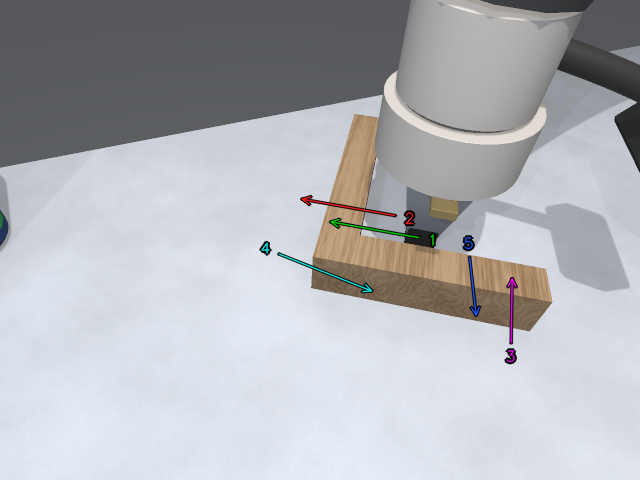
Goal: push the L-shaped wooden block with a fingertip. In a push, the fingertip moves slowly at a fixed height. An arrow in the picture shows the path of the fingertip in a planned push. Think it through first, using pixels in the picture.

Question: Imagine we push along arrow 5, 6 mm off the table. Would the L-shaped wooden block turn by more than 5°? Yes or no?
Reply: Center of mass: (385, 225)
Path: (469, 257) to (476, 315)
Looking along the push, its line passes 60 mm left of the center of mass.
Pushing on the left turns it clockwise.
Answer: Yes
